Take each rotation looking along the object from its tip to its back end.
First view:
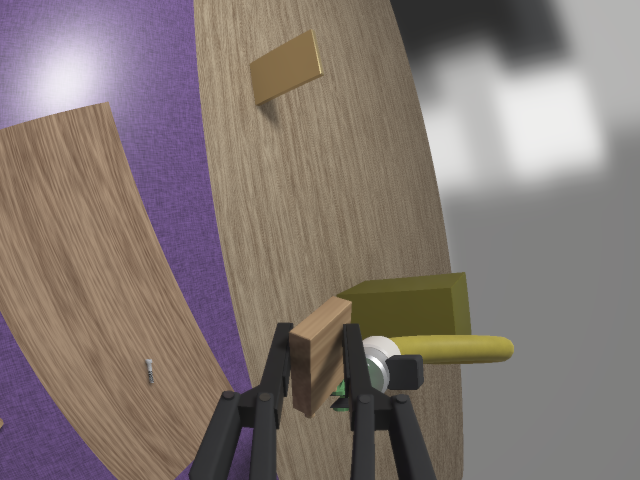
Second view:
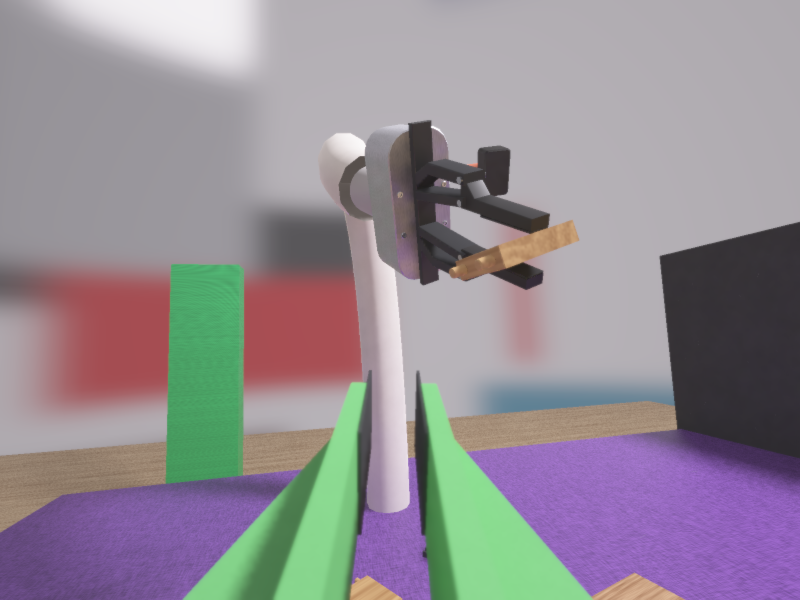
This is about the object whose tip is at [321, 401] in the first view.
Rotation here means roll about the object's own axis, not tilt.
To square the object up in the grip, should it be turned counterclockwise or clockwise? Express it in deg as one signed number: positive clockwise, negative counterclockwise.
31
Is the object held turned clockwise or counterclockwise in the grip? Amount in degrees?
31° counterclockwise
